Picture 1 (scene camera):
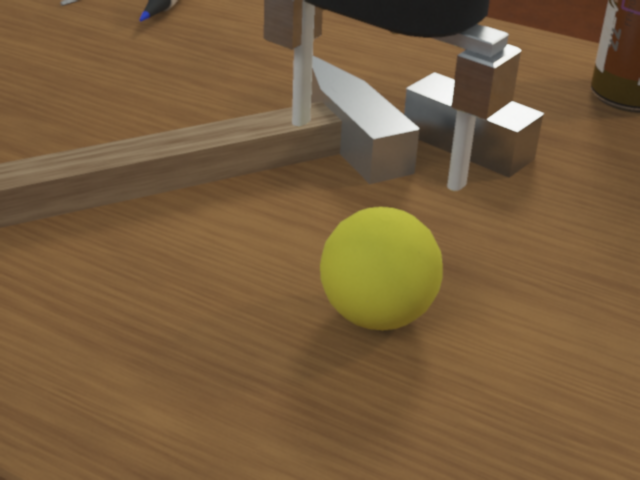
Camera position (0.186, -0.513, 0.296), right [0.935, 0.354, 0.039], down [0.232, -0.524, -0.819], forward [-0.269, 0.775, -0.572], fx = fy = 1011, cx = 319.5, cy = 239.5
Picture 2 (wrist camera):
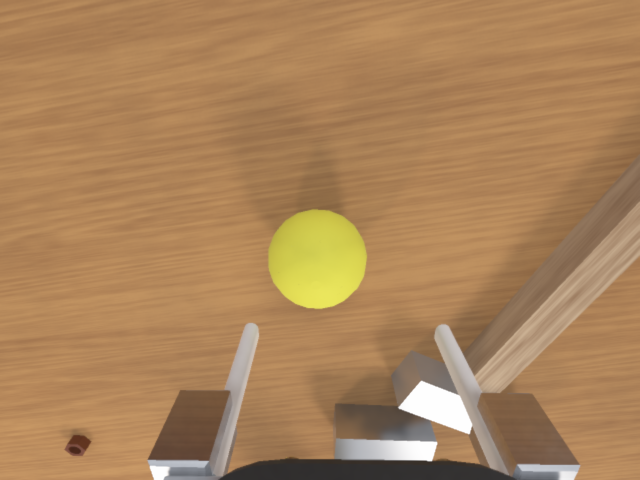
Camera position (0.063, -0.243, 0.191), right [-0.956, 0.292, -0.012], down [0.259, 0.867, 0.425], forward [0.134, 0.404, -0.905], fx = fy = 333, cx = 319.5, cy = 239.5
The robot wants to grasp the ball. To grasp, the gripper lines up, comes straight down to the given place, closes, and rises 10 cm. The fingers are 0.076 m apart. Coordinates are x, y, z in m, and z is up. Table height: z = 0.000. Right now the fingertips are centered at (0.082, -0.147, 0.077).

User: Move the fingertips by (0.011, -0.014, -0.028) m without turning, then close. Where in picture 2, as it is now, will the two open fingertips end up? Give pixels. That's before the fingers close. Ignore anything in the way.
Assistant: (239, 275) and (391, 276)

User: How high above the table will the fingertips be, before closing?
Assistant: 0.049 m

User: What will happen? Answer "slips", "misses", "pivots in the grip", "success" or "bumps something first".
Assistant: slips

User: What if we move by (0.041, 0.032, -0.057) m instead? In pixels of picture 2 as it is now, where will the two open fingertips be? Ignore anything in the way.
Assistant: (233, 322) and (351, 323)

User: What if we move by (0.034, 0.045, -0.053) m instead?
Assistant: (250, 339) and (367, 340)

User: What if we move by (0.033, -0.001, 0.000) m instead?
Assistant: (190, 344) and (360, 345)

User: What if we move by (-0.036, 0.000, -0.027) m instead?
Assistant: (335, 276) and (489, 277)

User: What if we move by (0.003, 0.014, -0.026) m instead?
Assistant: (271, 317) and (417, 318)

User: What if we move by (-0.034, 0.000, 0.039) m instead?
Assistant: (336, 388) and (577, 390)

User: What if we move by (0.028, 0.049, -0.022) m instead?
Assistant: (251, 380) and (385, 381)

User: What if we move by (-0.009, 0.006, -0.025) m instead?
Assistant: (288, 301) and (439, 302)
